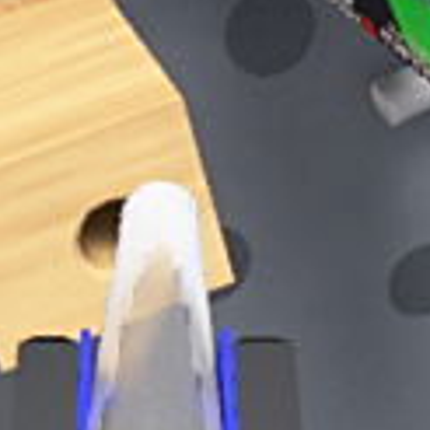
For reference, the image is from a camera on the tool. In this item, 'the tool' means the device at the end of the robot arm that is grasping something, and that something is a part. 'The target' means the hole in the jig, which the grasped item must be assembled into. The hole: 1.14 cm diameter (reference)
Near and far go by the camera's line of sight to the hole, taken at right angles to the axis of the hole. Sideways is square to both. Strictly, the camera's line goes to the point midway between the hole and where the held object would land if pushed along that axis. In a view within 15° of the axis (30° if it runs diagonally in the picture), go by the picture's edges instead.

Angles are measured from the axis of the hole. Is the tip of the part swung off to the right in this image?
Yes.

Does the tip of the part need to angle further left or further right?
Further left

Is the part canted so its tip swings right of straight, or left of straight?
Right

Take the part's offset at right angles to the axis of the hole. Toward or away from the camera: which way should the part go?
Away from the camera

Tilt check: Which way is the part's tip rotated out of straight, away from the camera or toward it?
The tip is rotated 21° away from the camera.

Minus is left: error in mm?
5.8 mm
